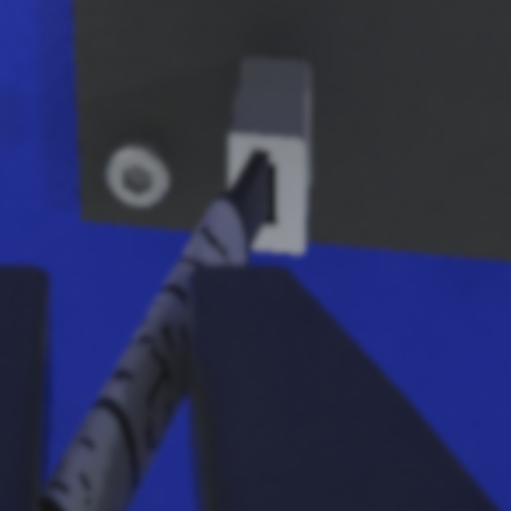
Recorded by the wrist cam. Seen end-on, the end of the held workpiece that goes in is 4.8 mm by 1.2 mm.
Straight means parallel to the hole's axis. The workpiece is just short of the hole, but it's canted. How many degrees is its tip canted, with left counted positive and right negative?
-14°
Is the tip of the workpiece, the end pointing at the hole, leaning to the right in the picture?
Yes
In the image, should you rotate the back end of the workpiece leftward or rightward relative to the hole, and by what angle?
Rightward, 14°
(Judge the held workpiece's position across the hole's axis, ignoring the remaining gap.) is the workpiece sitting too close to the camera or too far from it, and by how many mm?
too close to the camera, 4 mm
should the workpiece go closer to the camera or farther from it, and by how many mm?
farther from the camera, 4 mm
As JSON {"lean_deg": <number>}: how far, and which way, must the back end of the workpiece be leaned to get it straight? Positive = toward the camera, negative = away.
{"lean_deg": 4}
